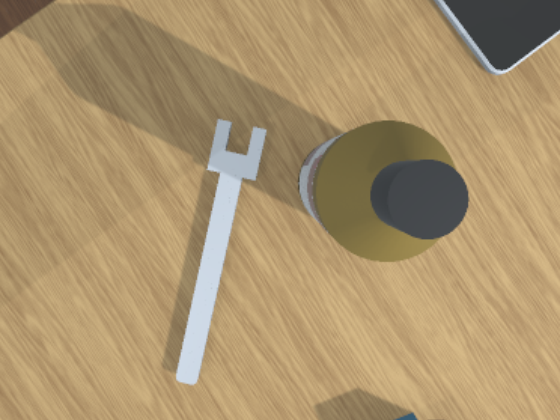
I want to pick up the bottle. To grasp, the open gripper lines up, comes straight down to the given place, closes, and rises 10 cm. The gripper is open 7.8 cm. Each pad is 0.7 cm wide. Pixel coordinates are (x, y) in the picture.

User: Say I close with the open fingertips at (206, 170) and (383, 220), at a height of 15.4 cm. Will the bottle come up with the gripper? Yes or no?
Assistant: No
